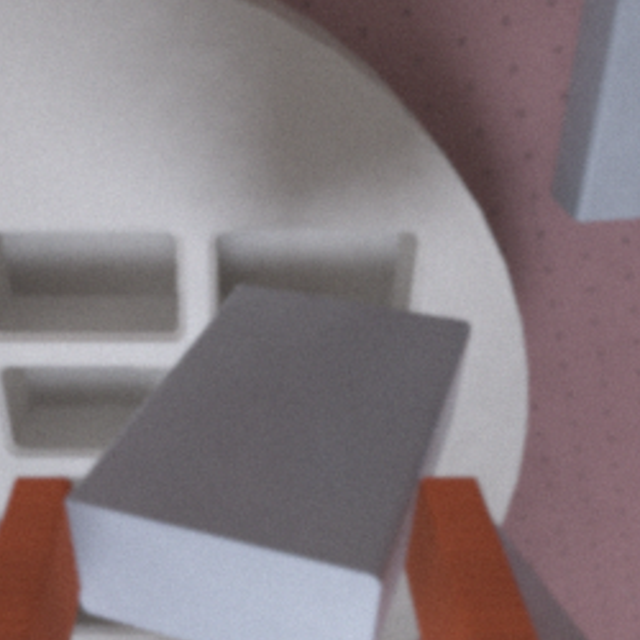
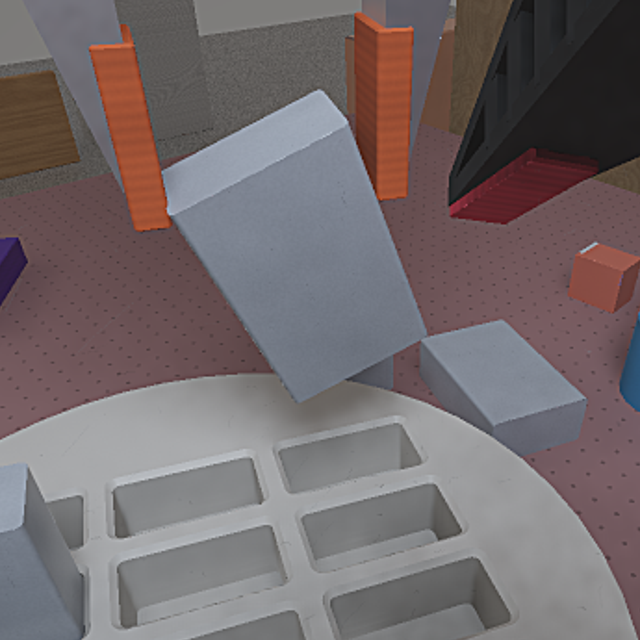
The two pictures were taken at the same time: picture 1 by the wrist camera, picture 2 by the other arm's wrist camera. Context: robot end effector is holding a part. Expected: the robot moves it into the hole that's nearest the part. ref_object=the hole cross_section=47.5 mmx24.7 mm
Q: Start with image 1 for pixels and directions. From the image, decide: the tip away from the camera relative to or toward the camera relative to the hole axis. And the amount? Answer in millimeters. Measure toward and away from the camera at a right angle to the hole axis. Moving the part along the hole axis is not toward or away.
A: 1.5 mm toward
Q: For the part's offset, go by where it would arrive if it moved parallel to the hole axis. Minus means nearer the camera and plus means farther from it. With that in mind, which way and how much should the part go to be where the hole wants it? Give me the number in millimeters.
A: +1.5 mm
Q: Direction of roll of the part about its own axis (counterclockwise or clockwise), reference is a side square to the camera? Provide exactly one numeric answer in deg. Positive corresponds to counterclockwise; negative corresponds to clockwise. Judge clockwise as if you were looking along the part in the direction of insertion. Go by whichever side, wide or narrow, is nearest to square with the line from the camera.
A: 21
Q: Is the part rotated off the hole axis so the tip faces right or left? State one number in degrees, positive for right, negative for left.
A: 21
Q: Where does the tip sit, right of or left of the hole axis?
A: right
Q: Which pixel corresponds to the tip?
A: (344, 356)
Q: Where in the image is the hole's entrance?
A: (315, 287)
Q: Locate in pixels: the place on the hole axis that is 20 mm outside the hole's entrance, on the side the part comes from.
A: (321, 321)
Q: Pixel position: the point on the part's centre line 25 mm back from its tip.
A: (307, 425)
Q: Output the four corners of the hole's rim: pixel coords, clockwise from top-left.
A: (215, 234), (421, 235), (407, 336), (217, 336)
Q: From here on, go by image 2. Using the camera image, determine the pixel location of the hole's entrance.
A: (349, 452)
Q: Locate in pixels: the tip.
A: (350, 347)
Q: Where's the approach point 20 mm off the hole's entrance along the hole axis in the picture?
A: (347, 408)
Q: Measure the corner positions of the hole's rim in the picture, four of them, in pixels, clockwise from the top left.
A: (276, 445), (400, 417), (424, 459), (292, 492)
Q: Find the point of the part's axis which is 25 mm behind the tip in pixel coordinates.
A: (320, 289)
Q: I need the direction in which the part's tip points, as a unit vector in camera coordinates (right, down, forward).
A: [0.30, 0.58, 0.76]
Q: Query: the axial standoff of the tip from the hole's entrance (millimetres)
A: 42.3
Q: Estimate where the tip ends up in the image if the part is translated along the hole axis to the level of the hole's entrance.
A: (355, 446)
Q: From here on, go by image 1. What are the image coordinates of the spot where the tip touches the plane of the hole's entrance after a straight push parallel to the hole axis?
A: (327, 278)
